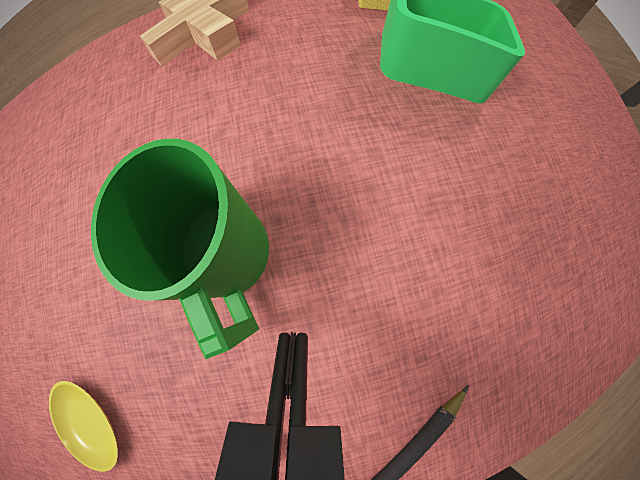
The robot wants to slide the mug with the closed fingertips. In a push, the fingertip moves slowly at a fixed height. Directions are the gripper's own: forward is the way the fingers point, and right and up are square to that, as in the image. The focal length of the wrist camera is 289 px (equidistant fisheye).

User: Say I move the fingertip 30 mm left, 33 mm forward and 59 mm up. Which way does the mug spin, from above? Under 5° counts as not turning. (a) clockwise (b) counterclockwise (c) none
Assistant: b
